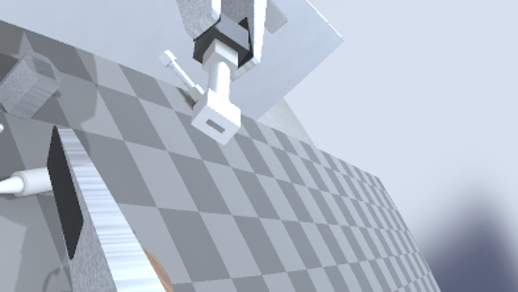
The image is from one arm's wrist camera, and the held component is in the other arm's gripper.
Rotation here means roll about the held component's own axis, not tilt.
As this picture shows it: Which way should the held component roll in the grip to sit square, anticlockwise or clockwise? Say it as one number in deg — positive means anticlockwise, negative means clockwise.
-16
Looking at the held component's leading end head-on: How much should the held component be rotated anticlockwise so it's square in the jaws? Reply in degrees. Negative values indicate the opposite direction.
-16
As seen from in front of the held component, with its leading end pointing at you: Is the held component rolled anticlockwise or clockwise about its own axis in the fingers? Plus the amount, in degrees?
16 deg anticlockwise
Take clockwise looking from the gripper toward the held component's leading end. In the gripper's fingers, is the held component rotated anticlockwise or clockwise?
clockwise
